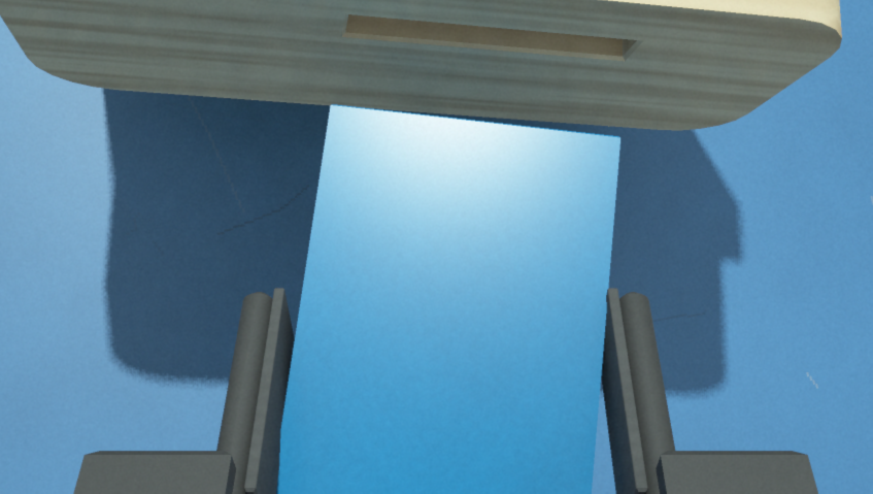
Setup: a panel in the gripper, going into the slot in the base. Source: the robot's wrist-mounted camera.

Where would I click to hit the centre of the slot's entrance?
(492, 38)
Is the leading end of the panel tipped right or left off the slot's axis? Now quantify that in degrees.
6 degrees right
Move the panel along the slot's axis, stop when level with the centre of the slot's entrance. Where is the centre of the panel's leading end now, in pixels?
(475, 47)
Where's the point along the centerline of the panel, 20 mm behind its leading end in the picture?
(454, 294)
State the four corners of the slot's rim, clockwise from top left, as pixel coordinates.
(348, 16), (638, 42), (622, 59), (345, 35)
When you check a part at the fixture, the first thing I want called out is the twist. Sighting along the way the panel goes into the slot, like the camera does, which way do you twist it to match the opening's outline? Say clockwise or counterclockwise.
clockwise
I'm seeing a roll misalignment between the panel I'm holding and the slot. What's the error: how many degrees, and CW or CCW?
10° CCW
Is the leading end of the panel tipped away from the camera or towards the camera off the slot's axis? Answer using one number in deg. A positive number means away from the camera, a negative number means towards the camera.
1
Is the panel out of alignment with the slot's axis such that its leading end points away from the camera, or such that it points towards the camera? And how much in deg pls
1 degree away
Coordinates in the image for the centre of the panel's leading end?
(474, 127)
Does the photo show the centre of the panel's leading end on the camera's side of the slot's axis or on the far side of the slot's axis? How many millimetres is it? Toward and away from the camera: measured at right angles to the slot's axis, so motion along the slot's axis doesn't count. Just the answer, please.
2.6 mm to the far side
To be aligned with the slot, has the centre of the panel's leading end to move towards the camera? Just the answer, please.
yes
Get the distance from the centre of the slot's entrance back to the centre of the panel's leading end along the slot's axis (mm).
9.9
